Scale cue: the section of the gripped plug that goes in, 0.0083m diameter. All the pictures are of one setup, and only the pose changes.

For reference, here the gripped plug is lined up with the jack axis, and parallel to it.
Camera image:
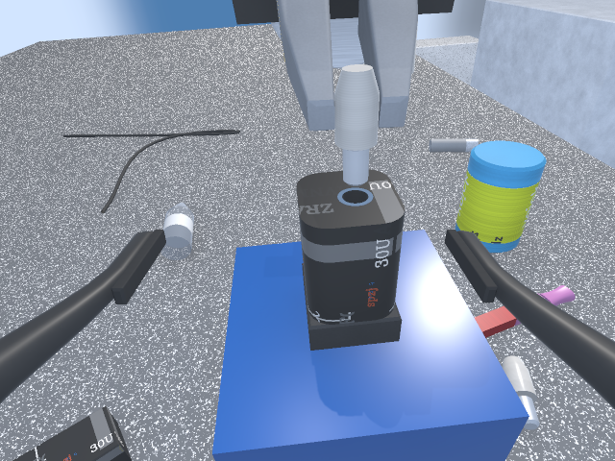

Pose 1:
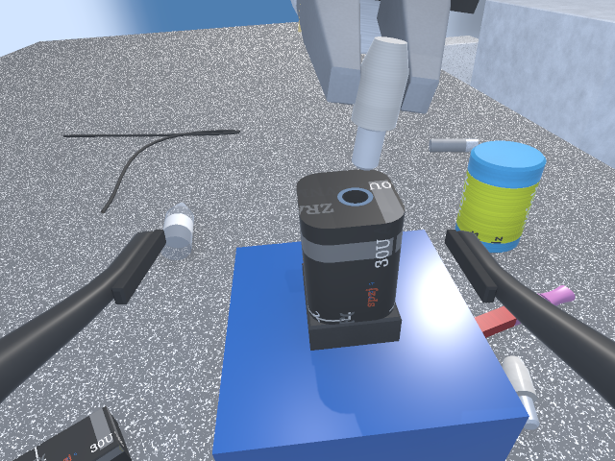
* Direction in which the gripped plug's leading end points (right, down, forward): [-0.12, 0.80, 0.59]

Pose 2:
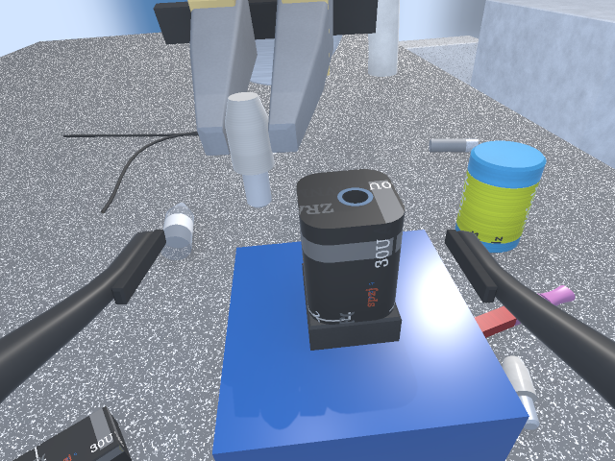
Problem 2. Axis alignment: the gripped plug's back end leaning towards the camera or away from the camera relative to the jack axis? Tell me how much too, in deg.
0°
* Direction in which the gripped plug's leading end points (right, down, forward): [0.05, 0.80, 0.59]

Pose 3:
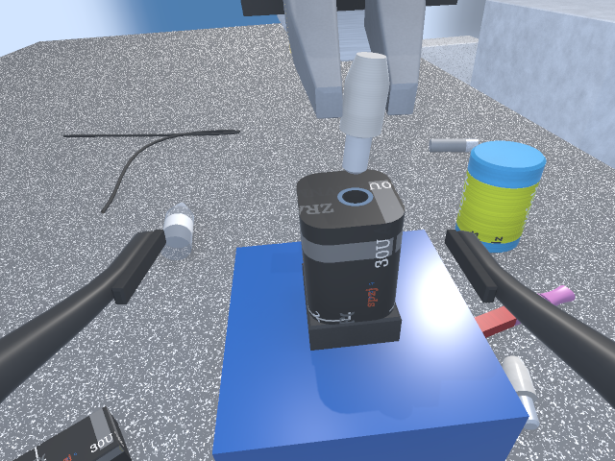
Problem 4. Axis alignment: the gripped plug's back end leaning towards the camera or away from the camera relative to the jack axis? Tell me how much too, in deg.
1° away
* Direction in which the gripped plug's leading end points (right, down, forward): [-0.08, 0.80, 0.59]

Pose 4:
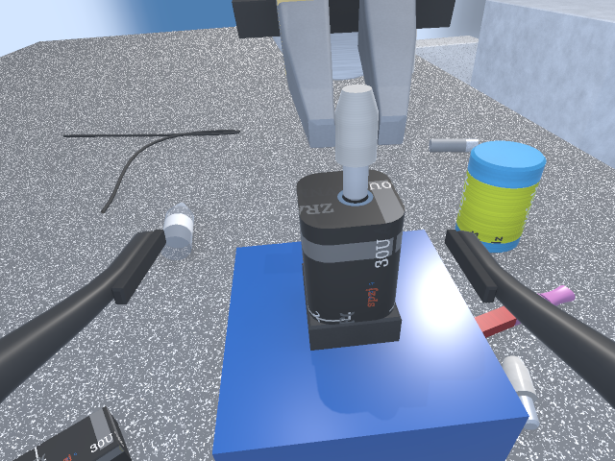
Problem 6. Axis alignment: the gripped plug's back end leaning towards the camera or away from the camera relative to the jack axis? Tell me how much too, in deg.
0°
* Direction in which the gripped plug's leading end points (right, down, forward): [0.05, 0.80, 0.60]

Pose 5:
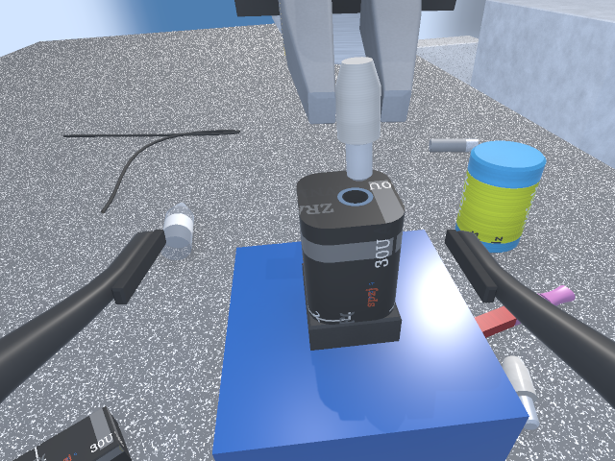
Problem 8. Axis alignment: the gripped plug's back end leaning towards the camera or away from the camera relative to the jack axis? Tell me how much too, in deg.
0°
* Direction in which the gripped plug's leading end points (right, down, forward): [0.09, 0.80, 0.60]

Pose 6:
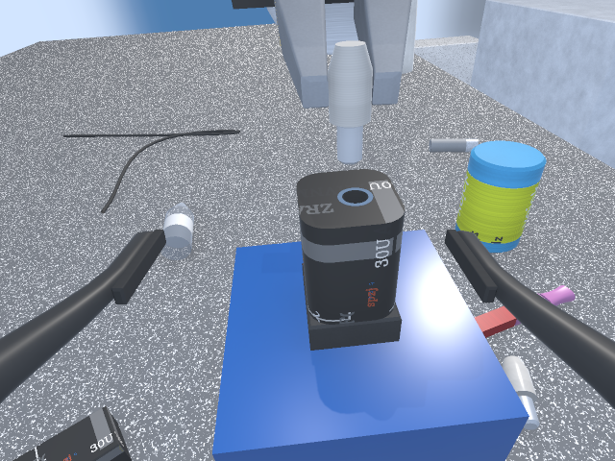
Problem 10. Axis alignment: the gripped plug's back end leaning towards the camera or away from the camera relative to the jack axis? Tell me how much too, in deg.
0°
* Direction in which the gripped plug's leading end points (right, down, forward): [0.05, 0.80, 0.60]

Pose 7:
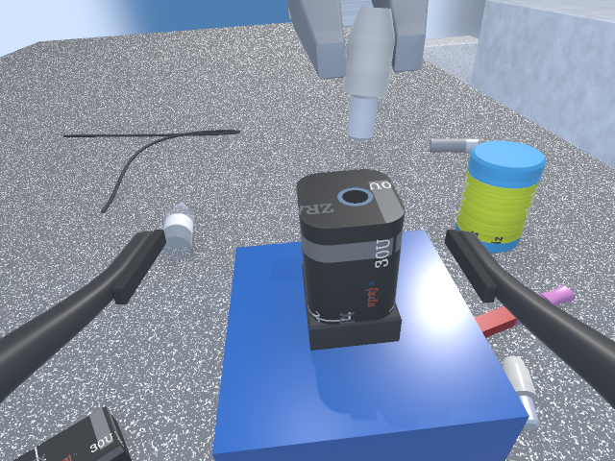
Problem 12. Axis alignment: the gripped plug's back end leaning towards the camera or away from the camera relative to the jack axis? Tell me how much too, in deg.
6° away
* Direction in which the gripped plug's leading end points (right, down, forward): [-0.06, 0.85, 0.52]
